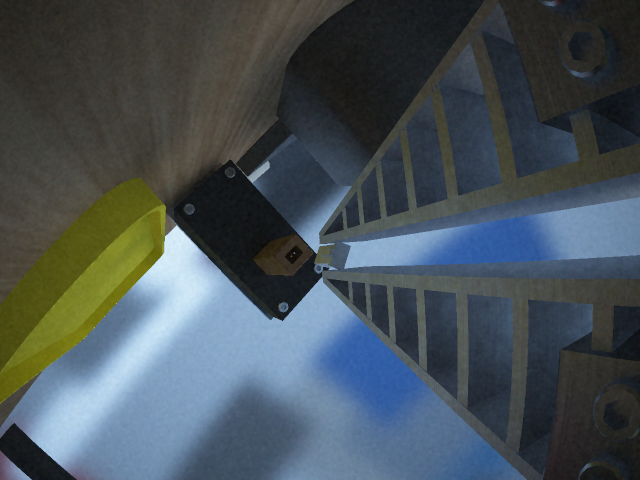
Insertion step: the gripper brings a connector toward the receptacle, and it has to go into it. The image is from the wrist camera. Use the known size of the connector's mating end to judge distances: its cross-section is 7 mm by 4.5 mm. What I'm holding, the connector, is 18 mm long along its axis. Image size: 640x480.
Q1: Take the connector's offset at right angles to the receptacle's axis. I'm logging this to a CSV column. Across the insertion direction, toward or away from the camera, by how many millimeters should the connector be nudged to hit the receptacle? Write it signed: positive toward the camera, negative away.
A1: 3.7

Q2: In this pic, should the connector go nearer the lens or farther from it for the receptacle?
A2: Nearer

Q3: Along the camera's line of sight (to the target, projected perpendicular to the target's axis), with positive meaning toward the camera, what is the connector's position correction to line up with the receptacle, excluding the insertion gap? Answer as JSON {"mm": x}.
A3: {"mm": 3.7}

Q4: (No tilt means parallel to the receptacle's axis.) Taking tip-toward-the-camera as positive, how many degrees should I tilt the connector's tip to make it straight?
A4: 5 degrees

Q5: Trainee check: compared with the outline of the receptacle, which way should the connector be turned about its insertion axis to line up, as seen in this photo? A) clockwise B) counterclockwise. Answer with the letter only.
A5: A

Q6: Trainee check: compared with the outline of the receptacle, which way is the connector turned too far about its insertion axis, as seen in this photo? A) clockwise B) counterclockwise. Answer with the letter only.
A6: B

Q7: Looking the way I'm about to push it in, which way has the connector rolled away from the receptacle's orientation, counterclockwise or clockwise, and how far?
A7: Counterclockwise, 26°.

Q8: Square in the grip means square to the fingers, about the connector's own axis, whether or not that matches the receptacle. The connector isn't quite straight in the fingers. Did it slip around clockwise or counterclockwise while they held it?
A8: It slipped around clockwise, 23 degrees.

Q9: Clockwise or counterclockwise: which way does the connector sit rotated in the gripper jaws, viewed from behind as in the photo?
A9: Clockwise

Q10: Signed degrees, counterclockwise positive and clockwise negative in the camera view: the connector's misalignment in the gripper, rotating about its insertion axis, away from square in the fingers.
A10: -23°

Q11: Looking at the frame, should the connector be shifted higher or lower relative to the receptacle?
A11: Higher
